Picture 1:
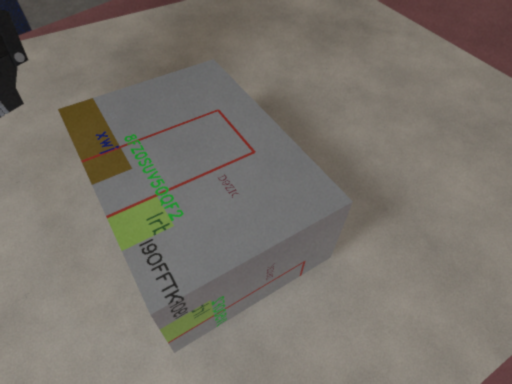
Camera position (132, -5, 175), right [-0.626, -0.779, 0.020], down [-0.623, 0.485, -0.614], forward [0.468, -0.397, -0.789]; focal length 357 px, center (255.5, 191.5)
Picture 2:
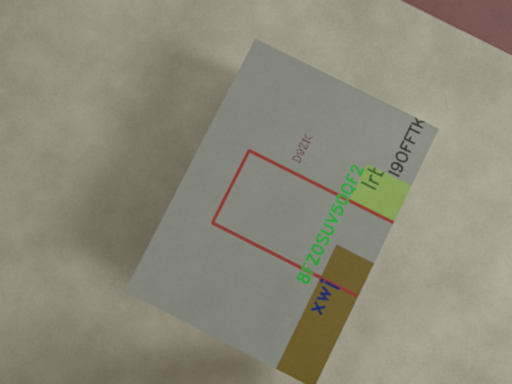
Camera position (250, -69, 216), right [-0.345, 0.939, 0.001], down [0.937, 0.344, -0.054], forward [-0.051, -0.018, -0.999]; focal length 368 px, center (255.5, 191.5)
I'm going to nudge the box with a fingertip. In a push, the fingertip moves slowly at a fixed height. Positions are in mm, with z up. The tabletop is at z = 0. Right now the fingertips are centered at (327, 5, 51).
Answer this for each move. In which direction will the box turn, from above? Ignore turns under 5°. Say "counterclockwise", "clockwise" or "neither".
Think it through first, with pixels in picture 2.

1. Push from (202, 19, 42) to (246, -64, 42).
Center of mass: (280, 209)
Path: (465, 179) to (268, 206)
Looking along the push, its line passes 2 mm right of the center of mass.
The fingertip meets that side 35° from head-on, so it slides along it, and the force ends up right of the center of mass.
That turns it counterclockwise.
Answer: counterclockwise
